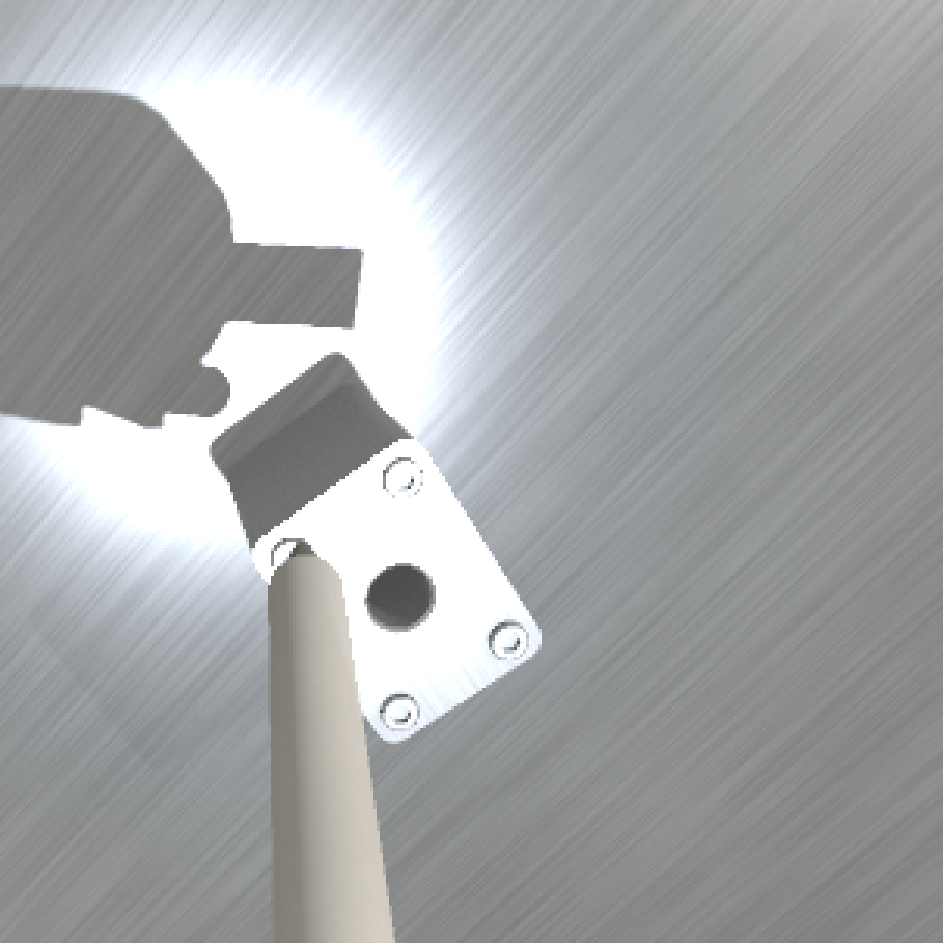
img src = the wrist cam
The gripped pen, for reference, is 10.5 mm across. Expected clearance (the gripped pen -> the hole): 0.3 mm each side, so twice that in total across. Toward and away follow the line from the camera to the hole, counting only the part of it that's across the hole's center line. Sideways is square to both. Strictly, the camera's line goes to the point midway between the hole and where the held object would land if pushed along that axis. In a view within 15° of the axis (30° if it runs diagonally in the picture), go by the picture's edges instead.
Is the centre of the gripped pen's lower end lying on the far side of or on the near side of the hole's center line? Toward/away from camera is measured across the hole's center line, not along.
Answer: near side

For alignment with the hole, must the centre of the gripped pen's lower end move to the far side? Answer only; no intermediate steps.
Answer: yes

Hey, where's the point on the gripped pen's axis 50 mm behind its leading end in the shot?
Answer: (313, 683)

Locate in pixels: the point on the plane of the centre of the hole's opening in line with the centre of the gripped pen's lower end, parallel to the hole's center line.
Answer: (285, 505)

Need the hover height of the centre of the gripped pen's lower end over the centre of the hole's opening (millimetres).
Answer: 22 mm

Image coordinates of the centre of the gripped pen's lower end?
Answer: (301, 540)

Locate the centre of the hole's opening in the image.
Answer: (400, 598)

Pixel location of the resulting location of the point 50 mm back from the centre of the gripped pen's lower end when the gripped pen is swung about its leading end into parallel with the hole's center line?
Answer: (354, 651)

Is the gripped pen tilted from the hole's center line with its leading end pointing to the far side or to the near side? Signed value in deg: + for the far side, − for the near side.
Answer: -1

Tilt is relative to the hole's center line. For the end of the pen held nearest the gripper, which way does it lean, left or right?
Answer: left

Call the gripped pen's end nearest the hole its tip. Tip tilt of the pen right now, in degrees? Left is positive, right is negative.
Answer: -7°
